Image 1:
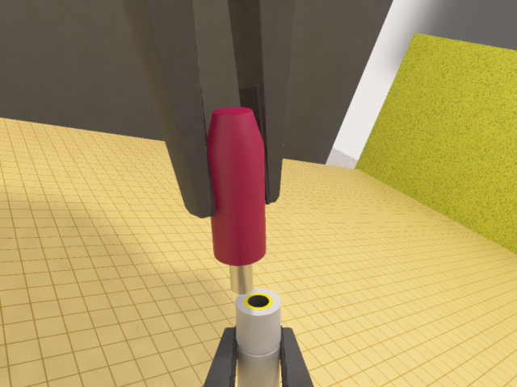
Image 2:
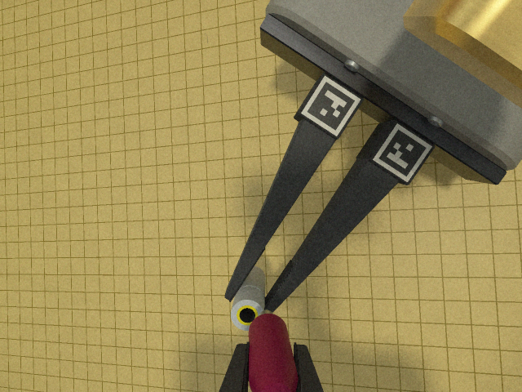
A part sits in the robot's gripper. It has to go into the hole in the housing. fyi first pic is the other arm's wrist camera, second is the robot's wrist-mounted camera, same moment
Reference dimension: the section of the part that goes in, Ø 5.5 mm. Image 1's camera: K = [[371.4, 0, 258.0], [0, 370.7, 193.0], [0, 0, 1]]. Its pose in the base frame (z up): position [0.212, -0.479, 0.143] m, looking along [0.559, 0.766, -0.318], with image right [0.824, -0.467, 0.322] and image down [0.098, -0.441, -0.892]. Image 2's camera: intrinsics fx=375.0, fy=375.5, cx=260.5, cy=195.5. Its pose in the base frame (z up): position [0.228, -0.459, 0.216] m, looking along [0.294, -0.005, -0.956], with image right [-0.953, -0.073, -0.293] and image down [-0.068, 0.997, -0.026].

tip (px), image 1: [242, 289]
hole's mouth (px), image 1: [258, 301]
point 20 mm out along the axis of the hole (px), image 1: [258, 232]
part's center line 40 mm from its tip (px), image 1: [233, 126]
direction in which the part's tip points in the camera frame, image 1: [0.03, 0.92, 0.40]
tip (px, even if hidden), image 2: [266, 316]
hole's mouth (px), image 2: [247, 315]
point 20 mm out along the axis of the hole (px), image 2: [243, 346]
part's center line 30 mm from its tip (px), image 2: [271, 366]
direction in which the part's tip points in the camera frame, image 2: [-0.04, -0.11, 0.99]
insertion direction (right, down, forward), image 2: [0.03, -0.17, 0.99]
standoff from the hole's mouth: 8.0 mm
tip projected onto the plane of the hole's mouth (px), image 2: [266, 305]
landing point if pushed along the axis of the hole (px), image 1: [242, 317]
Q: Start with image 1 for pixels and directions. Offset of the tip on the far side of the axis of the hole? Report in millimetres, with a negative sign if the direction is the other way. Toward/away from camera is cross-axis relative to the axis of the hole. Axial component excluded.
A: -6.8
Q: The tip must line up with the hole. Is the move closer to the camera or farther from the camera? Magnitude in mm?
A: farther, 6.8 mm
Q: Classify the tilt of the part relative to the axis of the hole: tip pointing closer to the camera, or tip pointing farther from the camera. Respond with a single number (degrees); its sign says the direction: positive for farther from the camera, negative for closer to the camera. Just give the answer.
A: 5
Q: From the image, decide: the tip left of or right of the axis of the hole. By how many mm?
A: left, 4.1 mm
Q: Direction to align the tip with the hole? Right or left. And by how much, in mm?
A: right, 4.1 mm
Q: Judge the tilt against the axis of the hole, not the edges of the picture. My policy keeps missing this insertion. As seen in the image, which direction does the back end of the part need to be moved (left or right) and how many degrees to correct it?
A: Right, 2 degrees
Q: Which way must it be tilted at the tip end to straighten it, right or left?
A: left
